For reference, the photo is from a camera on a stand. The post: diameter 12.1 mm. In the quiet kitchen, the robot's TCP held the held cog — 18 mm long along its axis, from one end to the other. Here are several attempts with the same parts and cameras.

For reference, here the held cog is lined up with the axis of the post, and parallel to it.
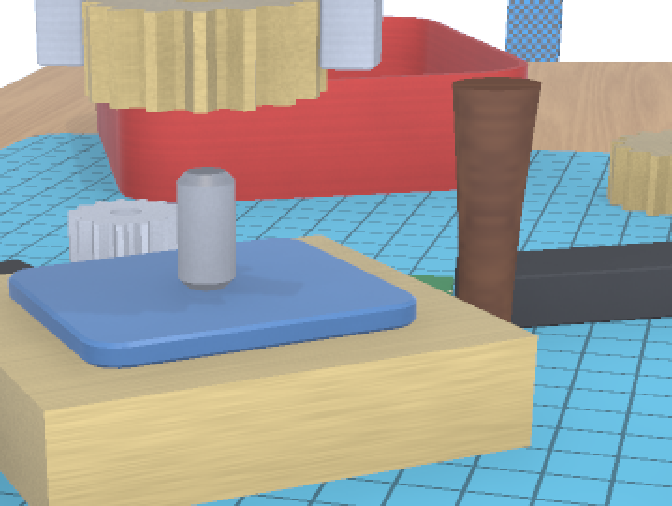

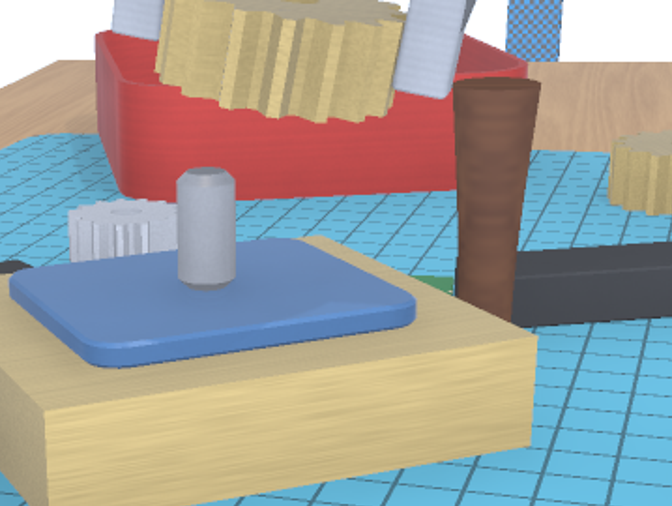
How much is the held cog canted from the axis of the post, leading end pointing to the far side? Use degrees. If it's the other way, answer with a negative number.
4
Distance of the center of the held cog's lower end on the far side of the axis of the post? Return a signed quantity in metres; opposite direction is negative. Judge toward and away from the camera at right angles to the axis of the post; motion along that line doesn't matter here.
0.0029
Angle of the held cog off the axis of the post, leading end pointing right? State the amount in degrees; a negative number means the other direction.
-10
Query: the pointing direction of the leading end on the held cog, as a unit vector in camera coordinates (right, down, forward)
[-0.13, 0.89, 0.44]

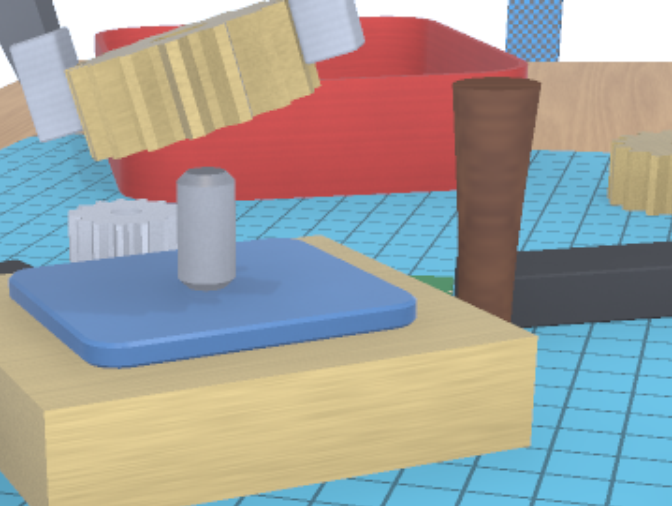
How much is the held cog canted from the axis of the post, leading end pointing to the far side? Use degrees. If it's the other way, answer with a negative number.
-4
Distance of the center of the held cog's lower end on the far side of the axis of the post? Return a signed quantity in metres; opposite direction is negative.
0.0000
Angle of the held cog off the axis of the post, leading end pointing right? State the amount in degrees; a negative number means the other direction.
16
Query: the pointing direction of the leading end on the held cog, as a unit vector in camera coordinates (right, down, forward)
[0.31, 0.91, 0.26]
